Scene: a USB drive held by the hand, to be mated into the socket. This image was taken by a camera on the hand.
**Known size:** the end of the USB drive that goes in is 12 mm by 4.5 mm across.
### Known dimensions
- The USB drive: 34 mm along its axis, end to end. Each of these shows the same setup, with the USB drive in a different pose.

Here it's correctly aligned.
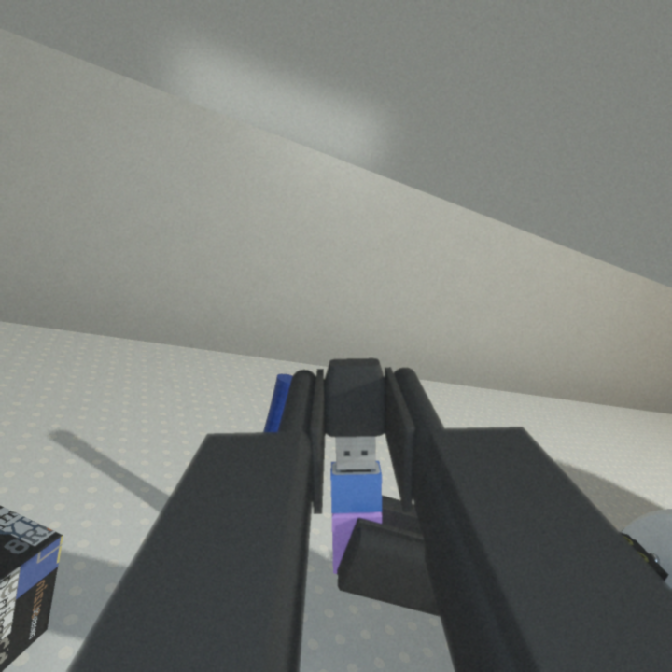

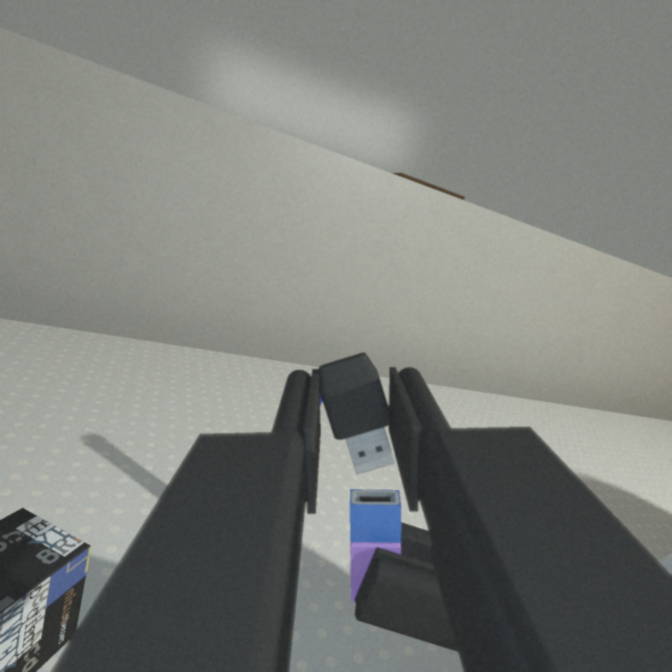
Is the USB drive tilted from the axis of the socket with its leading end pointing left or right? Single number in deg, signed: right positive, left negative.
+17.0

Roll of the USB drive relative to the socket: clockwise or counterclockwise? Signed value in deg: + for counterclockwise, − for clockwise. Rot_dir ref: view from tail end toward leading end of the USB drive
+3.6

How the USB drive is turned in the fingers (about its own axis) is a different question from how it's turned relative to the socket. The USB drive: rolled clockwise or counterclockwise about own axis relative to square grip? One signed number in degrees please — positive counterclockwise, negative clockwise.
-1.4

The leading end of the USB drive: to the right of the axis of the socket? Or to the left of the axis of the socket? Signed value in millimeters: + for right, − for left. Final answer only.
+0.1

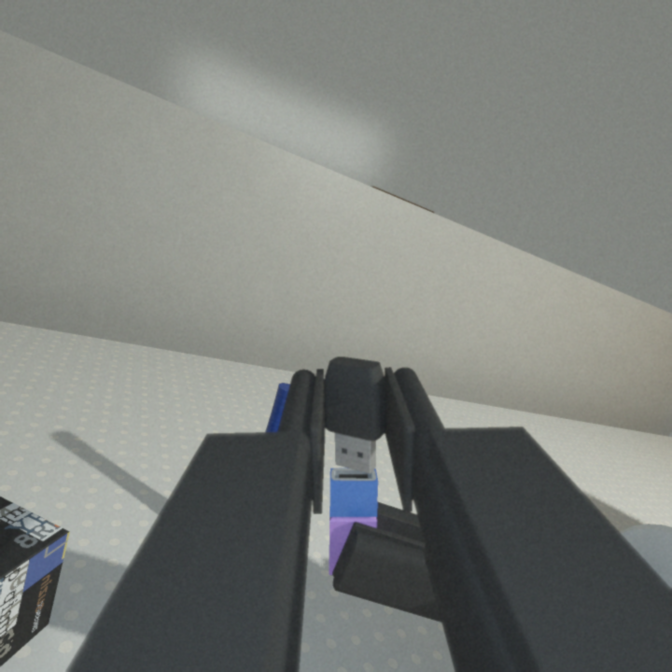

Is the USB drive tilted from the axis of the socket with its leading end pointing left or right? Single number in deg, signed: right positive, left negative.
+1.9

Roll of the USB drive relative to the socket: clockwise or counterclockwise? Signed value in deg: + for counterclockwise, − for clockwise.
-28.4

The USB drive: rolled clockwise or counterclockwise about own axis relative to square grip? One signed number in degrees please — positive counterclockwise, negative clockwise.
-28.4

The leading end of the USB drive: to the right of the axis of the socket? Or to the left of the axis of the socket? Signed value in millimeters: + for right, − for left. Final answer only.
+0.5

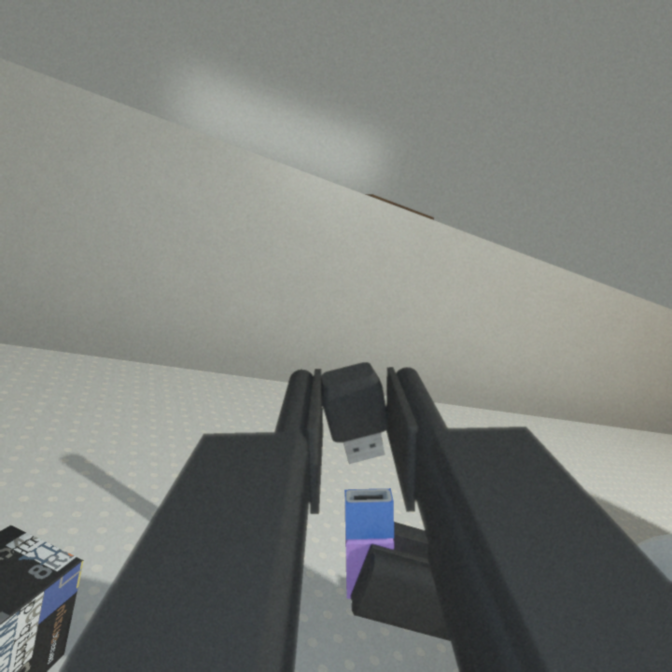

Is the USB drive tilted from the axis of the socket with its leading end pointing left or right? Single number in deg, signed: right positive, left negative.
+8.6

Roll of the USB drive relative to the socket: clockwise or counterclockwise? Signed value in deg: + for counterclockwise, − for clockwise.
+6.4

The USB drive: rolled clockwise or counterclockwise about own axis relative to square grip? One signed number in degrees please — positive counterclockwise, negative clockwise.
+8.2

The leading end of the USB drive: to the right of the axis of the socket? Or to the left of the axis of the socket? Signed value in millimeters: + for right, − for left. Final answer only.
-0.8

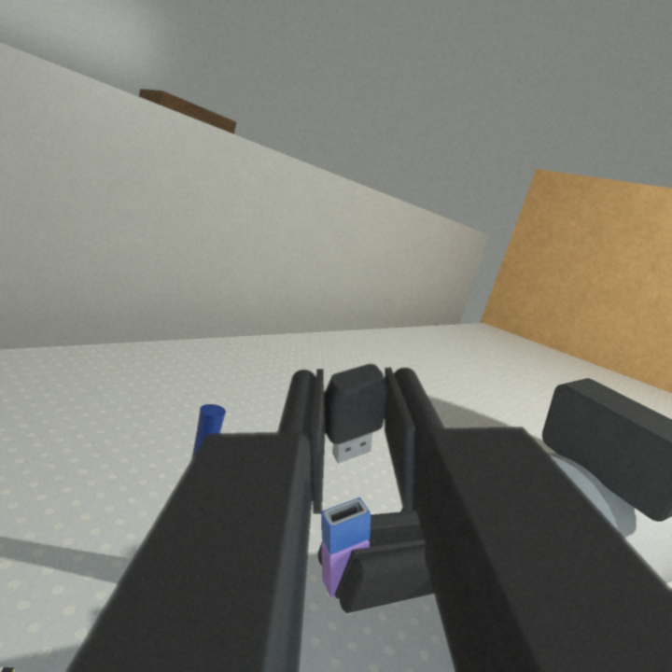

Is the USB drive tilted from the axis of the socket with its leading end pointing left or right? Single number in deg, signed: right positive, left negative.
-2.0

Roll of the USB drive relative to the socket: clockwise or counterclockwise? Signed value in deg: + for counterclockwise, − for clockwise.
-0.4

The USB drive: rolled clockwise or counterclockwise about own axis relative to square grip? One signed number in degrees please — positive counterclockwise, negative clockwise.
+23.9

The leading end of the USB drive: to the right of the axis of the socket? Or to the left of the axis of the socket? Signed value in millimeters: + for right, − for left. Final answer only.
+1.6

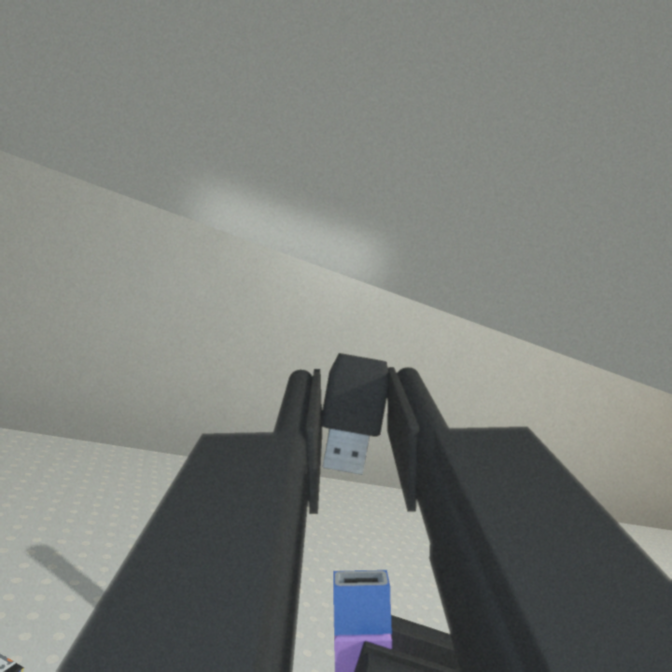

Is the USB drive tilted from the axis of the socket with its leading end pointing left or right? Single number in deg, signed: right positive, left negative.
-11.3

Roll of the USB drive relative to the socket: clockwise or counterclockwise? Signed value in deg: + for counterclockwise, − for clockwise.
+0.2

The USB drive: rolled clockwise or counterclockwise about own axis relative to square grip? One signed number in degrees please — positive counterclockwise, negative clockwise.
0.0

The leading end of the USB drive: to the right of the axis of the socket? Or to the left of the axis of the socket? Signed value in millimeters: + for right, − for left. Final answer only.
-4.7

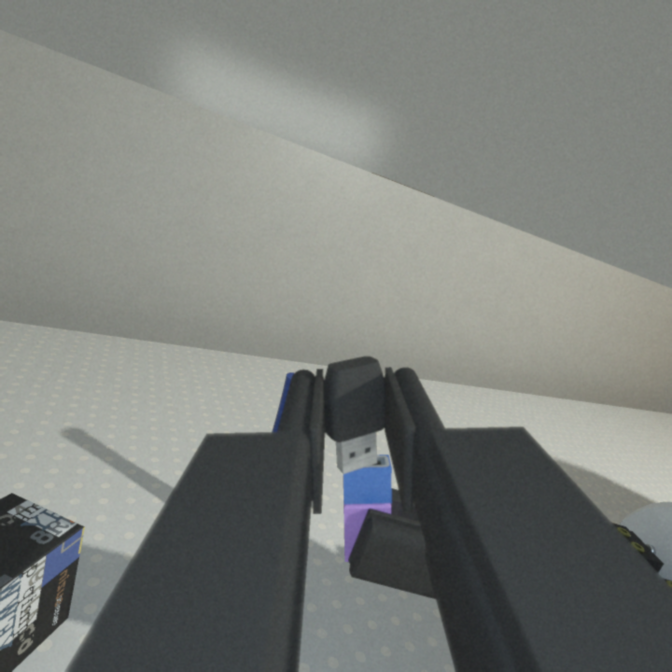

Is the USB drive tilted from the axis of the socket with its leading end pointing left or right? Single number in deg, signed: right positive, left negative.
+1.4

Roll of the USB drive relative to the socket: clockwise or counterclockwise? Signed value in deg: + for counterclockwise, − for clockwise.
+25.5

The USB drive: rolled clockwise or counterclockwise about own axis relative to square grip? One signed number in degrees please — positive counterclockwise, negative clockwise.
+25.6

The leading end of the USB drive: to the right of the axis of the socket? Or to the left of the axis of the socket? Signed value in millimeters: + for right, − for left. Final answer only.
-3.0

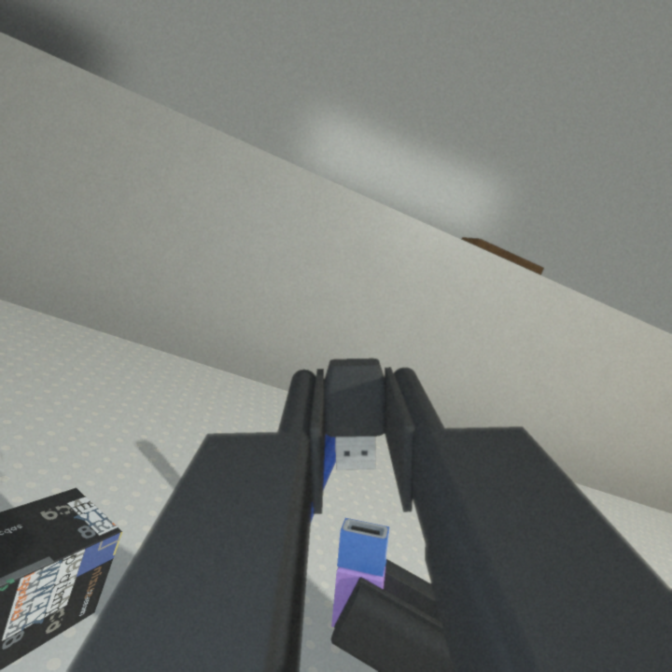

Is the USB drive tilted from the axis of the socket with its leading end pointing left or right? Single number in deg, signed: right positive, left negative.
+5.2

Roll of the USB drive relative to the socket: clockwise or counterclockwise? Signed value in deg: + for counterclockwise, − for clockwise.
+13.7

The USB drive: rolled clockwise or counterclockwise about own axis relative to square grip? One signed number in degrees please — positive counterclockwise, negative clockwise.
0.0

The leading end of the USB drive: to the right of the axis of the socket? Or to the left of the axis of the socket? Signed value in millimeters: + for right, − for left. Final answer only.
-5.0
